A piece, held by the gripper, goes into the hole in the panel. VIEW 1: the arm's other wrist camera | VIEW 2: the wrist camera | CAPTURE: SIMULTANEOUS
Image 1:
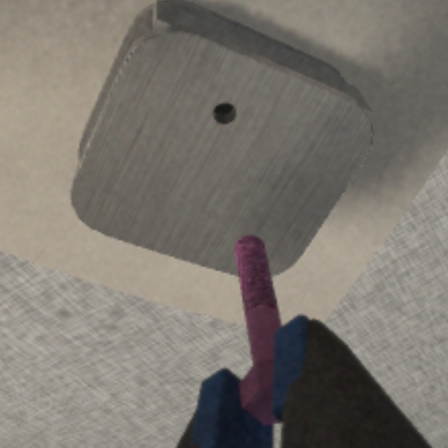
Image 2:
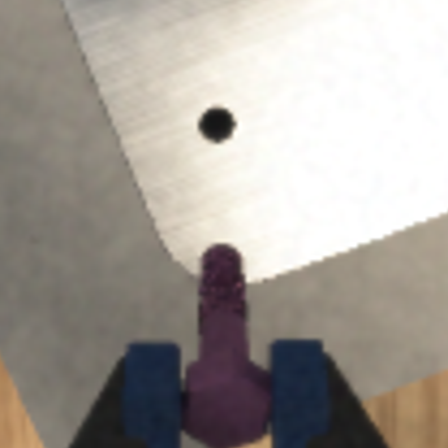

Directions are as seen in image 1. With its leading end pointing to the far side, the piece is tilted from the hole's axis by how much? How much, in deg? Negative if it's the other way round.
2

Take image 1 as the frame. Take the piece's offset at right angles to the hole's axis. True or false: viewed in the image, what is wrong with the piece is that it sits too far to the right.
False

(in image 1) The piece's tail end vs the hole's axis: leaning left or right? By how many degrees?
1 deg left

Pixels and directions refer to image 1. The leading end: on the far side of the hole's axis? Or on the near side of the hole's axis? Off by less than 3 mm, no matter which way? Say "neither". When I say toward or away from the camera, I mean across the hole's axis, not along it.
neither

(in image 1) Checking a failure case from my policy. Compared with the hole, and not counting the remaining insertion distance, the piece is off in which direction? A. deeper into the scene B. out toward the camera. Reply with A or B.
B
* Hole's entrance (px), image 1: (224, 113)
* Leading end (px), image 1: (249, 246)
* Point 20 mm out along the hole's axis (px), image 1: (232, 150)
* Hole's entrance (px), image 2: (217, 124)
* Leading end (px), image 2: (221, 262)
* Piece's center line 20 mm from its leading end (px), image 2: (223, 331)
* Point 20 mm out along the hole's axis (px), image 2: (218, 160)
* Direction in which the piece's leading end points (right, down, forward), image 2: [0.00, -0.16, 0.99]
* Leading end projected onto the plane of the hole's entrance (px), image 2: (217, 133)
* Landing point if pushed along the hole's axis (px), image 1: (220, 109)
